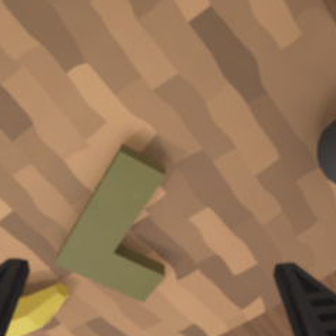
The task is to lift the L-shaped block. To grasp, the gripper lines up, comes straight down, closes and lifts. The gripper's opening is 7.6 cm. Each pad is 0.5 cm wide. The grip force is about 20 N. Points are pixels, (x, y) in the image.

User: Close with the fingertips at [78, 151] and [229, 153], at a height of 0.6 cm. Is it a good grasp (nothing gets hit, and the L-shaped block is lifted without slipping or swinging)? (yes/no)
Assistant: no
